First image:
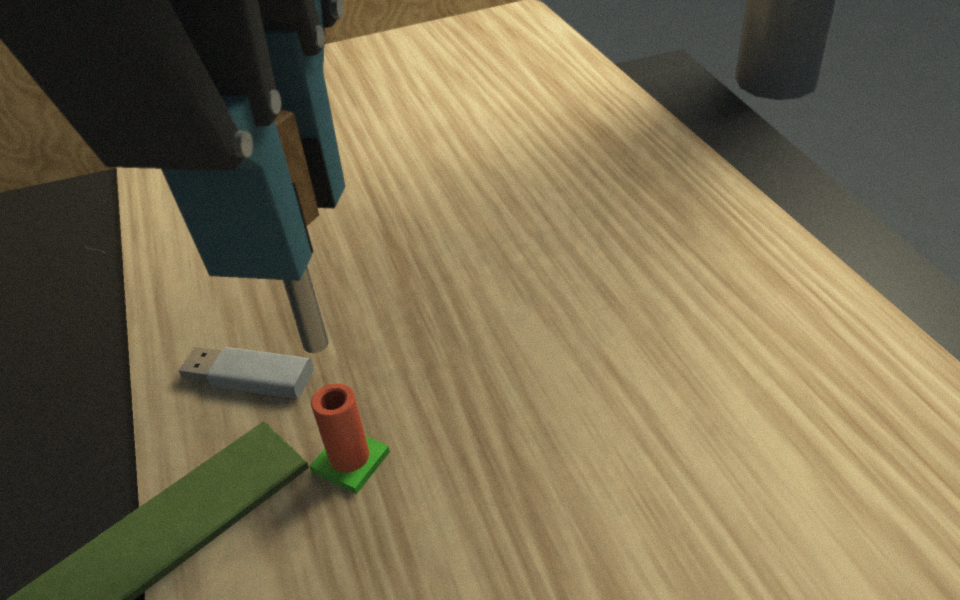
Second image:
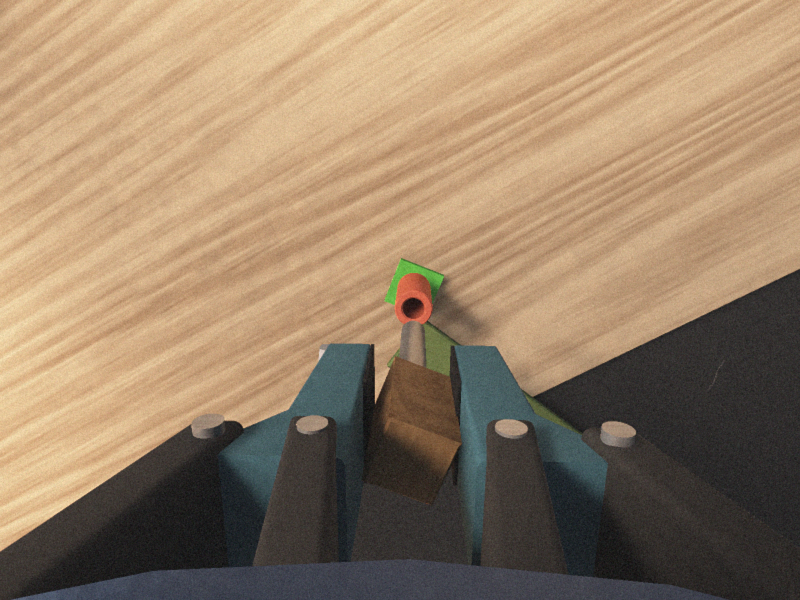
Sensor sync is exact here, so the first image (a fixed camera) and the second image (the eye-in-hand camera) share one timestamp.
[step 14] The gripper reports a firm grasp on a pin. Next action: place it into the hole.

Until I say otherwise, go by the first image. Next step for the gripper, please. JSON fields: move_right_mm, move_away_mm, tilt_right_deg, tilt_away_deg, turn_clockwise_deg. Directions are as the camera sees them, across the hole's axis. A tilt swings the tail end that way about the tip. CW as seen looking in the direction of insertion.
{"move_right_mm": 0.2, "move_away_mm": -0.1, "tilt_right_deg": 0, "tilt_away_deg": 0, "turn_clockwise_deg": 0}
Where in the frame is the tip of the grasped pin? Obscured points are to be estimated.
(315,343)
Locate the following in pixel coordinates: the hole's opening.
(332,398)
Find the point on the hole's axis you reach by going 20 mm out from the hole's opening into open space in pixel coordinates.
(318,351)
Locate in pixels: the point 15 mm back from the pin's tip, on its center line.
(303,303)
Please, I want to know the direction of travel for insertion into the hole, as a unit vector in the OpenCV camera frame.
[0.07, 0.74, 0.67]
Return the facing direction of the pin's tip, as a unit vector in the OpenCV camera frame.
[0.07, 0.74, 0.67]
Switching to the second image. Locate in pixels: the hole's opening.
(413,309)
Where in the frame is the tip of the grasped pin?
(413,331)
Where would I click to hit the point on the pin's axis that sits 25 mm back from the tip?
(412,364)
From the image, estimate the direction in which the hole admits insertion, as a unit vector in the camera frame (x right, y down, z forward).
[0.03, -0.27, 0.96]
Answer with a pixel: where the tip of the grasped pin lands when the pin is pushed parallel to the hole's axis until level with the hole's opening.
(413,309)
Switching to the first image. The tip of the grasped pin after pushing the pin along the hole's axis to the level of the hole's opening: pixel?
(331,398)
